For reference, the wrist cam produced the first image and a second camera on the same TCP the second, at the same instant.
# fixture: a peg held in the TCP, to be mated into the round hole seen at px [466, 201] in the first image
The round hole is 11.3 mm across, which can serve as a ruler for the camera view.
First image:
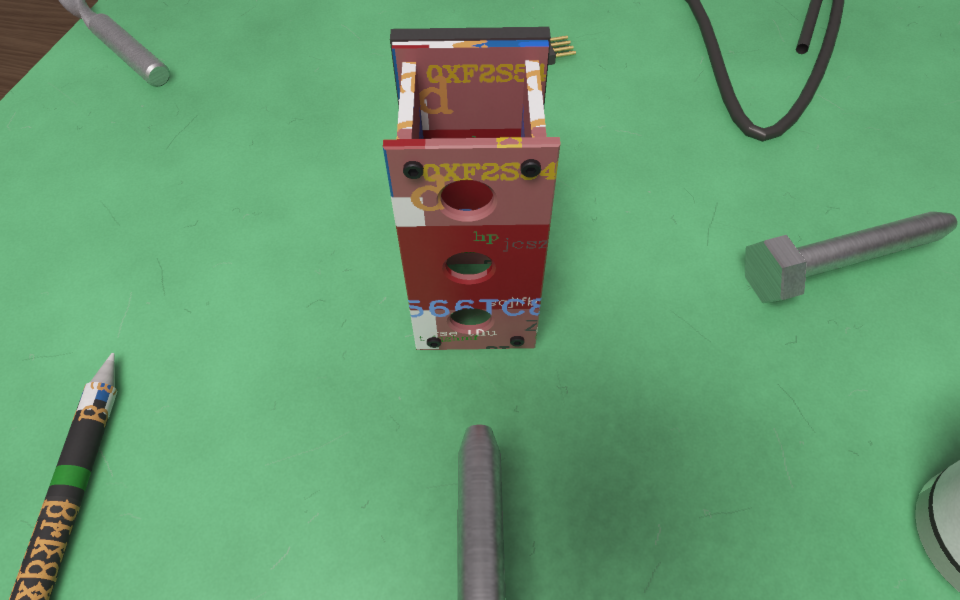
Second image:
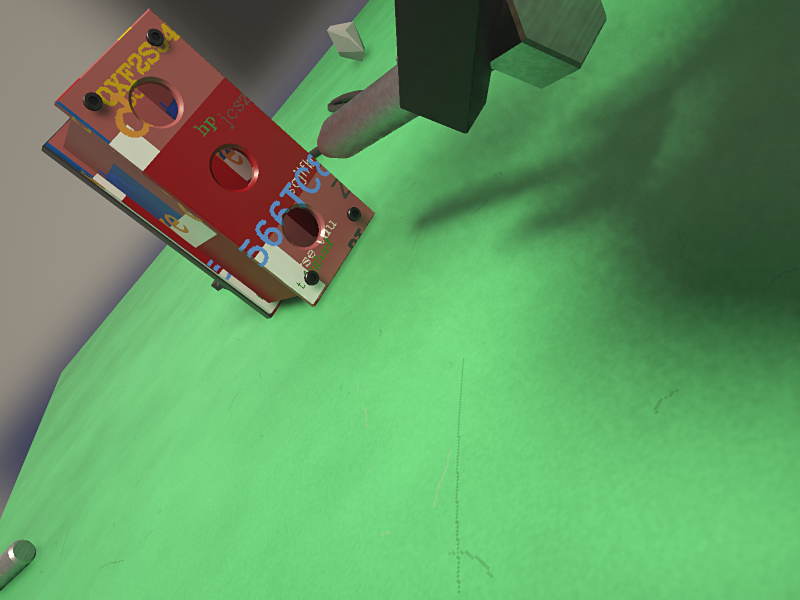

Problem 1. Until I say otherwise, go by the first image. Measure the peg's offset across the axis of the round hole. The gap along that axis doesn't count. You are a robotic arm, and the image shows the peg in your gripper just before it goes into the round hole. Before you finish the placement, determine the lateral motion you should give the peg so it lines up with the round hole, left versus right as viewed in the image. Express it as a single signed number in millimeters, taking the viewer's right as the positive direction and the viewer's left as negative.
-2.0 mm
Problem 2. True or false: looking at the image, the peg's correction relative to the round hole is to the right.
False
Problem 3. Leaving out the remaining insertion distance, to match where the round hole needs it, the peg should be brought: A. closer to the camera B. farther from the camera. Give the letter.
A
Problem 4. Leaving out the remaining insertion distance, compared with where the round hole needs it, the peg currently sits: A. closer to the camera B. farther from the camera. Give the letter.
B
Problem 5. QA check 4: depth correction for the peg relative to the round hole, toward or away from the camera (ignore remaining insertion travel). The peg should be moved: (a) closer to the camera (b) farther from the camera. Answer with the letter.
a
